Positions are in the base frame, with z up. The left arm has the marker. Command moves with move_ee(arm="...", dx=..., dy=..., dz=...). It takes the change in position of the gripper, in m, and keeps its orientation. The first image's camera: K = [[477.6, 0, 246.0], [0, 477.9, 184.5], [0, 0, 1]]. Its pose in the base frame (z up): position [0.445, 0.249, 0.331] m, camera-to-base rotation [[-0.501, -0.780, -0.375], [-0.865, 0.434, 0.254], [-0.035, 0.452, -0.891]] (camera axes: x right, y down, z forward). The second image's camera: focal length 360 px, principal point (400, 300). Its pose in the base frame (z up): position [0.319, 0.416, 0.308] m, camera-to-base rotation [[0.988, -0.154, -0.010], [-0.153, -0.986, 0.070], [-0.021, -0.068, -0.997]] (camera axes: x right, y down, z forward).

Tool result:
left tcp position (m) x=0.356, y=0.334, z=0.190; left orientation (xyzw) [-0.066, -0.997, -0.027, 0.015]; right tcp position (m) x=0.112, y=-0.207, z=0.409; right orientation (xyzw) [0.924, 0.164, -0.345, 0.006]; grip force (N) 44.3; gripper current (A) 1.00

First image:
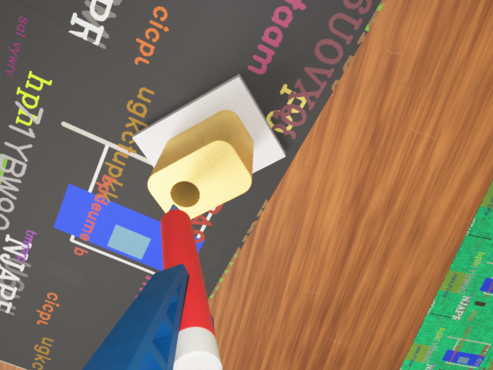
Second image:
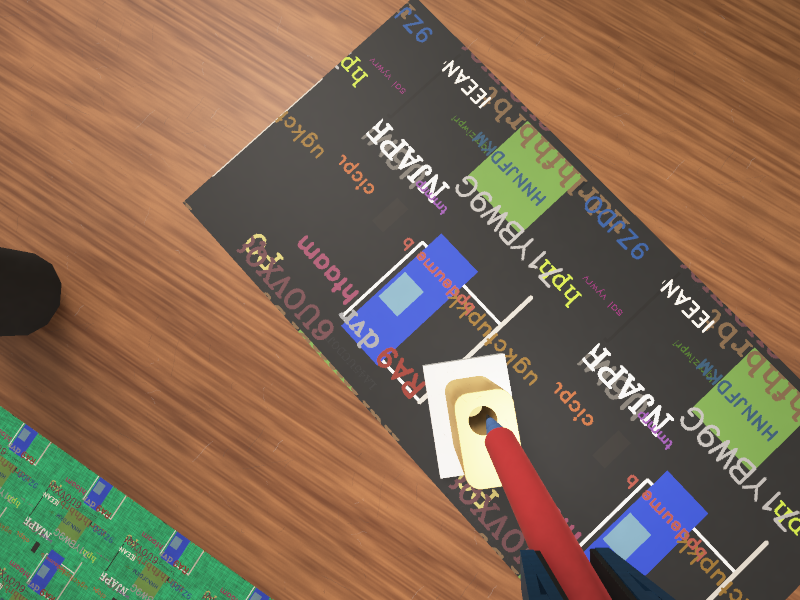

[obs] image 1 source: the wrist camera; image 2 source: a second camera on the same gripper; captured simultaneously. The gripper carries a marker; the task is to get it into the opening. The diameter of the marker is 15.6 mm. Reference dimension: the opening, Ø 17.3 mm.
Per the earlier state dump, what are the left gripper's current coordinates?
x=0.356, y=0.334, z=0.190
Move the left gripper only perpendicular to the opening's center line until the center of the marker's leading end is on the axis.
move_ee(arm="left", dx=-0.001, dy=-0.005, dz=0.000)
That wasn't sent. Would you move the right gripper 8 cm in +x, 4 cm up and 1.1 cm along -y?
move_ee(arm="right", dx=0.080, dy=-0.011, dz=0.040)
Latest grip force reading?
44.3 N
